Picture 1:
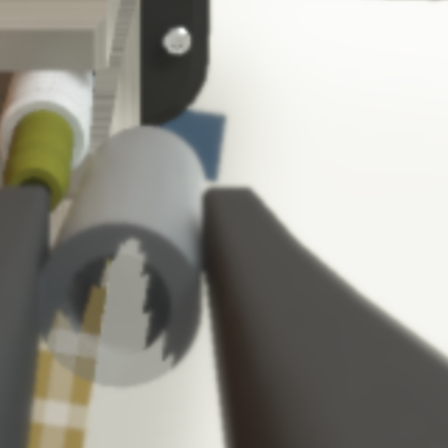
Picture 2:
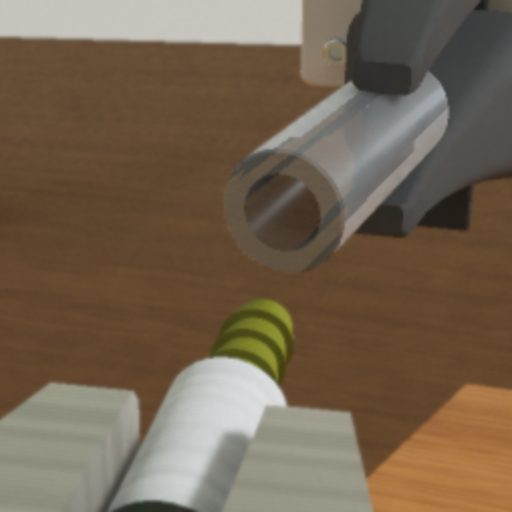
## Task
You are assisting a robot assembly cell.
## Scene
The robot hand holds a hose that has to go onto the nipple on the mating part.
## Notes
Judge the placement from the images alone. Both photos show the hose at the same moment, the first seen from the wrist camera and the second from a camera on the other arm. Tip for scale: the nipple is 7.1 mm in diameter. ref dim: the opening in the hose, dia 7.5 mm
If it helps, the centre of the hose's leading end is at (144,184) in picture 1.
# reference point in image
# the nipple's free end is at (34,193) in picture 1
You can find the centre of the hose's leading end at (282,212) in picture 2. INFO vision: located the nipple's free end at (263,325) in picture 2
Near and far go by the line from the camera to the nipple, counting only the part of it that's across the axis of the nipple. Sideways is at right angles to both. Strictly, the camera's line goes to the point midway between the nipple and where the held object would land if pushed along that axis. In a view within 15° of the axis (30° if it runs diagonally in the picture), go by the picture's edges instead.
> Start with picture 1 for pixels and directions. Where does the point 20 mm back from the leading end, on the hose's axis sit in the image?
(134,233)

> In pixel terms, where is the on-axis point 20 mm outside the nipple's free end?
(19,280)

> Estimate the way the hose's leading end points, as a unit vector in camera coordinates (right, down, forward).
[0.06, -0.08, 1.00]

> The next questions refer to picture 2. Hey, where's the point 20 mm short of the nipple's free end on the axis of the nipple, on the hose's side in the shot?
(298,242)

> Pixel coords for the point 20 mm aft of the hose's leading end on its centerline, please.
(346,155)

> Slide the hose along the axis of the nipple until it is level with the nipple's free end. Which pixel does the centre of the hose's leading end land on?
(279,218)

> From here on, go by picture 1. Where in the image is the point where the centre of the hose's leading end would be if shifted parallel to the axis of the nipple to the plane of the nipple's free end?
(144,180)

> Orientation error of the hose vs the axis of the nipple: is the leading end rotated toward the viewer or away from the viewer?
away

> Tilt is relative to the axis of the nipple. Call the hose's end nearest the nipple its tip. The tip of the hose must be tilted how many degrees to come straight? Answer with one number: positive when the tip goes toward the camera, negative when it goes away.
+9°

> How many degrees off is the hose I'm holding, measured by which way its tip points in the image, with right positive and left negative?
4°

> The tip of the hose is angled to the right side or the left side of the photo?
It is angled to the right side.

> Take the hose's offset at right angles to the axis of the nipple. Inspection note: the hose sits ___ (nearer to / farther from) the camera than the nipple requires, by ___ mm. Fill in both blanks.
Nearer to, 2.2 mm

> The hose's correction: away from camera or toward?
Away from the camera.
